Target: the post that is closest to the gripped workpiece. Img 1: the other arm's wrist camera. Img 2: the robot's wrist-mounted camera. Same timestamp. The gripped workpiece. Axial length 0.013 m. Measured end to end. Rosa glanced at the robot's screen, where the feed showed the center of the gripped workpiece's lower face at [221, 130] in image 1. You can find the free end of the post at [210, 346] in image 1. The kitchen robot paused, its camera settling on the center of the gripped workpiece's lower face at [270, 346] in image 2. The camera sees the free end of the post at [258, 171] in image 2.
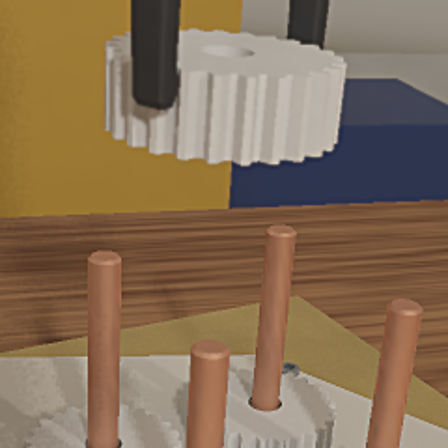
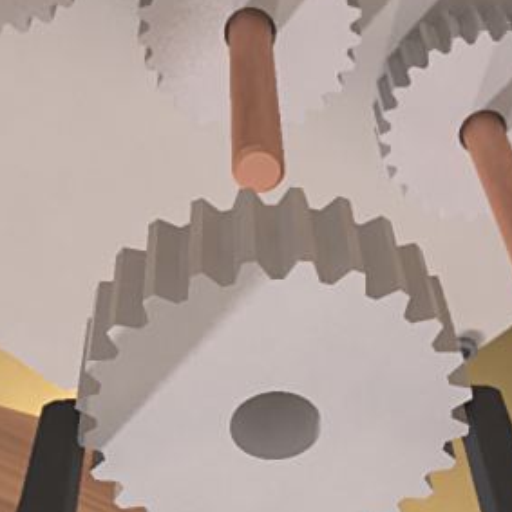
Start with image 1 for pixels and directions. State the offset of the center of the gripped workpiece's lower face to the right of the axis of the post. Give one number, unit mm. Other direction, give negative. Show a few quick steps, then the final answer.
Leading end at [221, 130], post at [210, 346]
Gap along the axis ≈ 41.5 mm
Pushed straight on, it lands at [207, 344]
Its miss has a component of 3.5 px to the left
Scale that way ≈ 5.24 px/mm
Offset = 3.5 / 5.24 = 0.7 mm
Answer: -0.7

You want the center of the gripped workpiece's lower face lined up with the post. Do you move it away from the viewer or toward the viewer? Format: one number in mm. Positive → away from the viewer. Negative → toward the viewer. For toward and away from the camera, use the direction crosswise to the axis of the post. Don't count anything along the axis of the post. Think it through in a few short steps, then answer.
Image 1: leading end at [221, 130], post at [210, 346]
Image 2: leading end at [270, 346], post at [258, 171]
Let g be the gap along the axis, d the offset away from image 1's camera, and s the offset to the right in image 1
s ≈ -0.7 mm
In image 1 it looks 37.1 mm out along the axis: 0.89 g + 0.46 d = 37.1
In image 2 it looks 0.1 mm across the axis (right is positive): 0.85 d + 0.53 s = 0.1
Solving: g = 41.4 mm, d = 0.6 mm
Answer: -0.6

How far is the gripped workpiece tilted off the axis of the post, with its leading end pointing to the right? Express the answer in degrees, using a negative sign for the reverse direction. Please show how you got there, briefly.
Leading end at [221, 130]
10 mm back along its center line: [225, 71]
If it were straight, that would be at [224, 71]
The difference has a component of 0.3 px to the right
At about 6.0 px/mm, that's 0.3 / 6.0 = 0.0 mm
Its rear end leans asin(0.0 / 10) = 0° that way
Answer: 0

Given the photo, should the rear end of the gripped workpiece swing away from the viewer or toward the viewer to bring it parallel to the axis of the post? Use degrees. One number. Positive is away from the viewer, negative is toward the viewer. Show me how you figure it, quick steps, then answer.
If it were straight, the gripped workpiece would be seen about 75° from end-on
It's seen about 75° from end-on
Its rear end leans 75 - 75 = 0°
Answer: 0

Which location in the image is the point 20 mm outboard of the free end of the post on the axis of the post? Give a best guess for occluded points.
[217, 248]

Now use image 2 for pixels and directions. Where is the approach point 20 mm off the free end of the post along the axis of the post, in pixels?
[263, 248]

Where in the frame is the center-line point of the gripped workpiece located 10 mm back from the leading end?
[274, 405]

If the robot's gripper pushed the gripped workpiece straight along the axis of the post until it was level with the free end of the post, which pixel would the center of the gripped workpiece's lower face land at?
[258, 166]

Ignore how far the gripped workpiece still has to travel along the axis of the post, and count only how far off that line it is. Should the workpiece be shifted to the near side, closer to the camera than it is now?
No

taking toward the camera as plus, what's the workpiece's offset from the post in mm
+0.8 mm
